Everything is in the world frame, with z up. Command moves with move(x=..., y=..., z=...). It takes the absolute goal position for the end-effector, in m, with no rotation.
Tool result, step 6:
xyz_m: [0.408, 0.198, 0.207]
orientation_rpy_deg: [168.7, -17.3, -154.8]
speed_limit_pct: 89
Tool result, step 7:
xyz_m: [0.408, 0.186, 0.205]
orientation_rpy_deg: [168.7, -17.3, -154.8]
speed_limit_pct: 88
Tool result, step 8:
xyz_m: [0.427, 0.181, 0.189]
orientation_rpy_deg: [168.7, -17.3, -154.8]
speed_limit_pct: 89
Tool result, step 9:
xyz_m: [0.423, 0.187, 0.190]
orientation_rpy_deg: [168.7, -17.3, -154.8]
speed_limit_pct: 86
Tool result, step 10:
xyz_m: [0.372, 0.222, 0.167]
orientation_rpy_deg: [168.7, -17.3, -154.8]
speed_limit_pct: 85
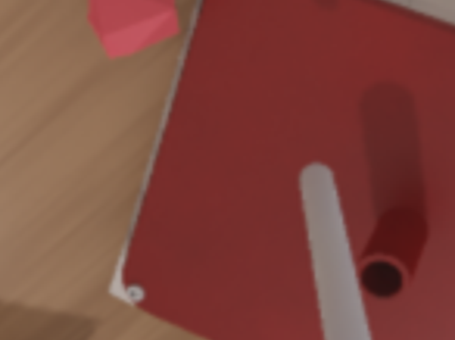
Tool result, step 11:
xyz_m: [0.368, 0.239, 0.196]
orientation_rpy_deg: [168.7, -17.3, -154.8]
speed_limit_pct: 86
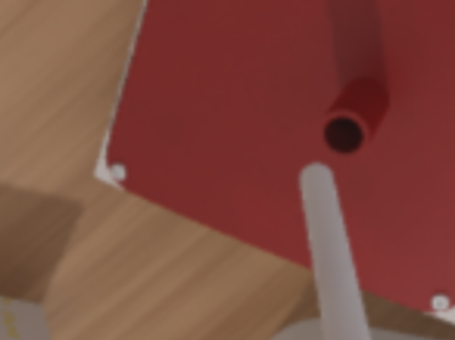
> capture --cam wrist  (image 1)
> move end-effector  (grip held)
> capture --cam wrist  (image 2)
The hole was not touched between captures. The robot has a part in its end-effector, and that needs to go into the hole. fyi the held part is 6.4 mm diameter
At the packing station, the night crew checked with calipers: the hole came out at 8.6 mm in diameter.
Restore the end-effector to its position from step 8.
move(x=0.427, y=0.181, z=0.189)
